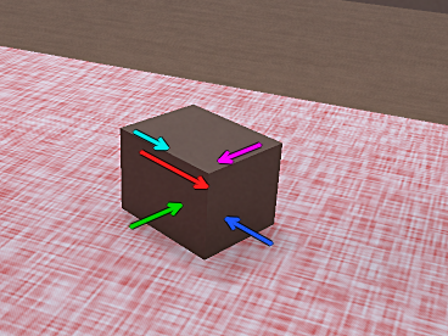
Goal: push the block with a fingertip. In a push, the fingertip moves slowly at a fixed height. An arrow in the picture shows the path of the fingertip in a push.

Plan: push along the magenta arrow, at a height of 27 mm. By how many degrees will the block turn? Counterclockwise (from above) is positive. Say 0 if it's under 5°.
0
